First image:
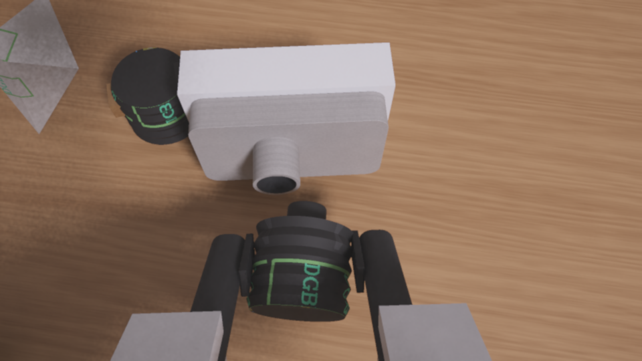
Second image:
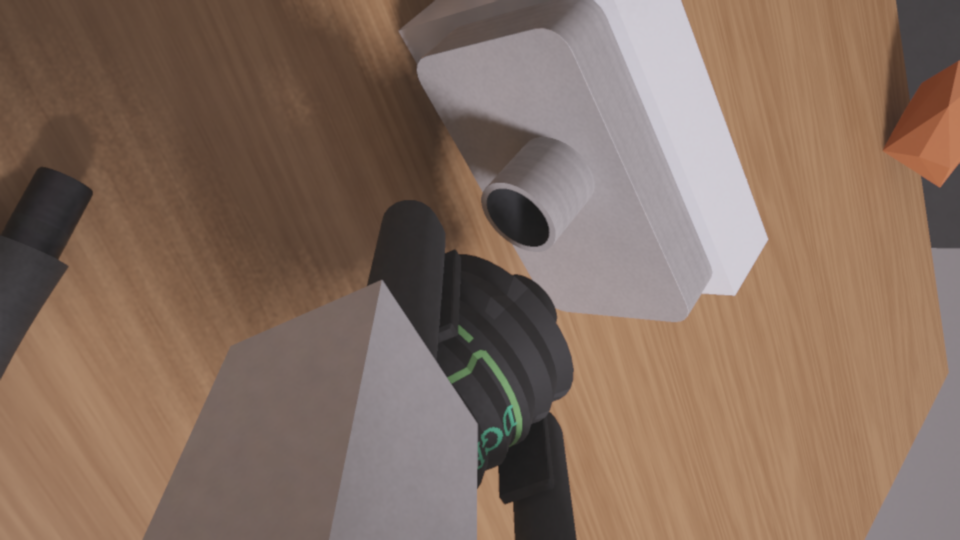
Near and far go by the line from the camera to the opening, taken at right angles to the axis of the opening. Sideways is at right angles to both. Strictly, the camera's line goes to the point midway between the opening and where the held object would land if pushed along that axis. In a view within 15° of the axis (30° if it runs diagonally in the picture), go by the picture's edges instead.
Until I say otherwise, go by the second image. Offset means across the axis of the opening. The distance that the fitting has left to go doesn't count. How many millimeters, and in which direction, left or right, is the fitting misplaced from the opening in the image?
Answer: 12 mm, right
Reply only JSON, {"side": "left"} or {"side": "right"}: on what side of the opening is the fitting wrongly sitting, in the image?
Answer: {"side": "right"}
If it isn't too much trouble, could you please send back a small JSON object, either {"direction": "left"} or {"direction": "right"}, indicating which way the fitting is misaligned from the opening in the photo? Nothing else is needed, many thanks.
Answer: {"direction": "right"}
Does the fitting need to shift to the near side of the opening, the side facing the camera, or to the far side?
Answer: near
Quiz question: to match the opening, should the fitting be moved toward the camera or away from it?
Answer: Toward it
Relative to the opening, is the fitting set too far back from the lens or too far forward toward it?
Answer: Too far back from the lens, 2 mm.
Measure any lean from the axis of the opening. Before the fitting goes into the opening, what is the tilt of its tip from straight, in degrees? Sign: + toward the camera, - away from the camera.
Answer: -2°
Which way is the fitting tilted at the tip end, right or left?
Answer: Right
